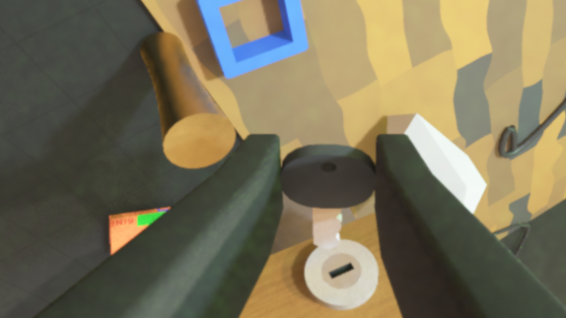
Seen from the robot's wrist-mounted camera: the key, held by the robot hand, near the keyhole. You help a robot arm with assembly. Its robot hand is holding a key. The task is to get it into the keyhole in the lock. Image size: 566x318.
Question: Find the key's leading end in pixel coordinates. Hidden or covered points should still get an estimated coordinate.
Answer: (326, 245)
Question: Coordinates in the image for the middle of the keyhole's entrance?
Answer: (341, 270)
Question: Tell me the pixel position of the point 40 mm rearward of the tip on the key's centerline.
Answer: (328, 173)
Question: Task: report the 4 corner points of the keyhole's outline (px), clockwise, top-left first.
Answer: (328, 272), (350, 262), (354, 268), (331, 279)
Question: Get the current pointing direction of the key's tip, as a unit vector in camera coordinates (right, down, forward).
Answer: [-0.04, 0.60, 0.80]
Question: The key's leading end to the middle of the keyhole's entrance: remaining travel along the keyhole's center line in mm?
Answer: 20.8 mm
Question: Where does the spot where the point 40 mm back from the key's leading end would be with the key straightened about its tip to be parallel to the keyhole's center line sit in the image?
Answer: (322, 162)
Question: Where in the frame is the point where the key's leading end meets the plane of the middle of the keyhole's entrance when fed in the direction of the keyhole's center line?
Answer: (328, 276)
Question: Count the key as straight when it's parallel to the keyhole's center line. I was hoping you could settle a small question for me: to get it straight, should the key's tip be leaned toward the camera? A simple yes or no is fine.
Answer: Yes
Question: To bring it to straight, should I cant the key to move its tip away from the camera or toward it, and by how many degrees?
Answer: Tip toward the camera, 5.5°
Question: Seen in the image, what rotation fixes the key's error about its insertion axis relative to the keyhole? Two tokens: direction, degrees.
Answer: anticlockwise 26.6
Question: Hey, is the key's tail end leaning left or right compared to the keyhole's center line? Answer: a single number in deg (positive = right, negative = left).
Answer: 2.3
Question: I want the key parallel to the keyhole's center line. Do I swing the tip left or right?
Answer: right
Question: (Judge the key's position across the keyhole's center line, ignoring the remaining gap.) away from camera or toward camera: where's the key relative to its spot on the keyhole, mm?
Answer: toward camera, 2.2 mm
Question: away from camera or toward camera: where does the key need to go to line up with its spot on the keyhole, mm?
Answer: away from camera, 2.2 mm
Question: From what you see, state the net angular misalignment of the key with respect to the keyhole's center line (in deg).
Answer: 6.0°
